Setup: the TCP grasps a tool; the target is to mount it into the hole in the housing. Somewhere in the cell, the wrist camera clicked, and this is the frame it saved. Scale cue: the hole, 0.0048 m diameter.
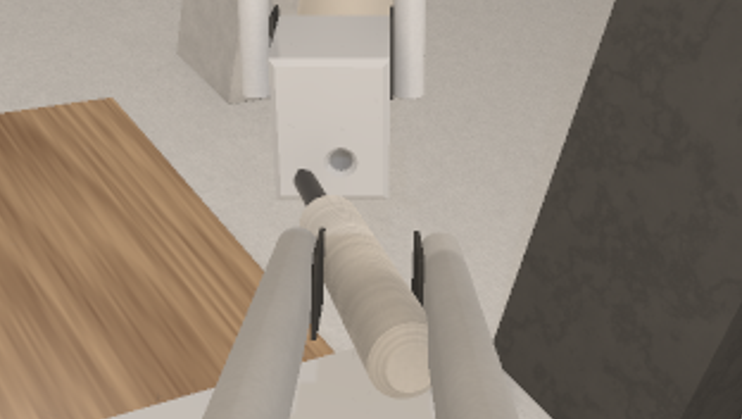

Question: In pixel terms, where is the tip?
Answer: (299, 170)

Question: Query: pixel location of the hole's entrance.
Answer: (340, 162)

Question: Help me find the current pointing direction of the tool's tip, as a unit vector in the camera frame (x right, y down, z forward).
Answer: [-0.26, -0.29, 0.92]

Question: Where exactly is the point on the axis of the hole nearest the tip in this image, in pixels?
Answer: (340, 163)

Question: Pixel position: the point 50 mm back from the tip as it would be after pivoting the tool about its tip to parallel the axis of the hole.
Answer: (275, 323)

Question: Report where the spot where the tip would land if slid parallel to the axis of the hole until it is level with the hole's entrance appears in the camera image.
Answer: (299, 170)

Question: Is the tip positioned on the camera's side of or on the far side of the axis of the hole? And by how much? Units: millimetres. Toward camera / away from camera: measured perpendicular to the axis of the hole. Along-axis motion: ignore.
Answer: Far side, 2.8 mm

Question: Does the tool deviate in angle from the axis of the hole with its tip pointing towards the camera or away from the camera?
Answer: Away

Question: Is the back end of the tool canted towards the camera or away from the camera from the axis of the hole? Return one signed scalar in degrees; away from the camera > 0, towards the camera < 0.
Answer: -14
